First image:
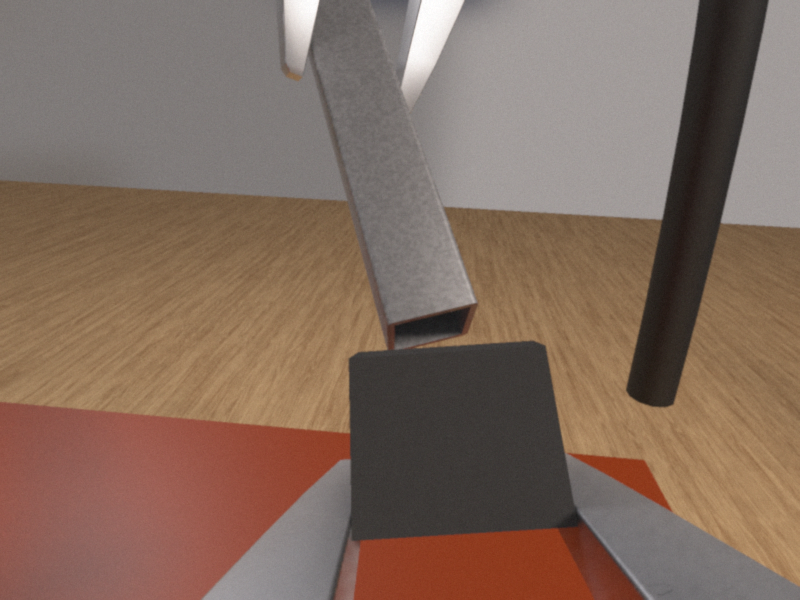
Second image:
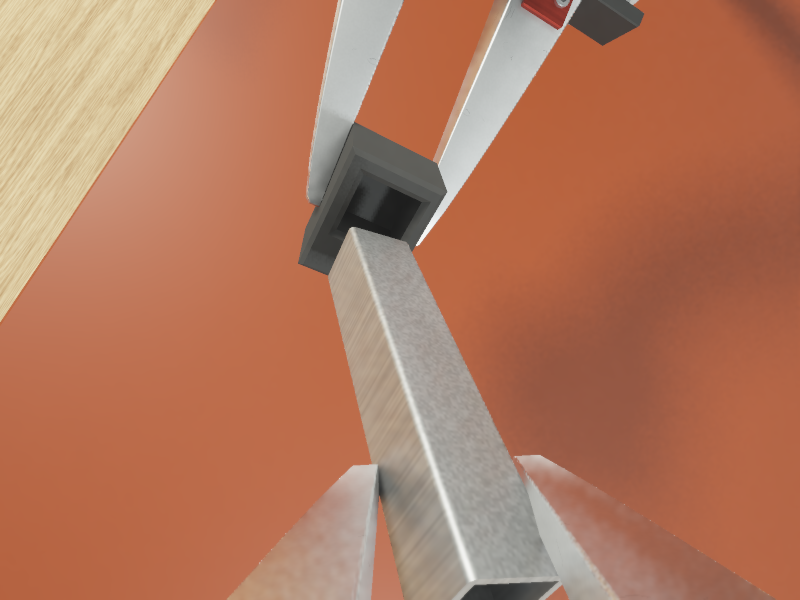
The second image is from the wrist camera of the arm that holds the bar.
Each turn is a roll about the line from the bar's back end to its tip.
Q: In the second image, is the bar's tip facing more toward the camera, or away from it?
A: away
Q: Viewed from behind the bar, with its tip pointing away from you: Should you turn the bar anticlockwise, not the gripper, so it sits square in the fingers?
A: yes
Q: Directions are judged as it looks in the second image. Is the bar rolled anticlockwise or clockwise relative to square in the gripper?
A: clockwise
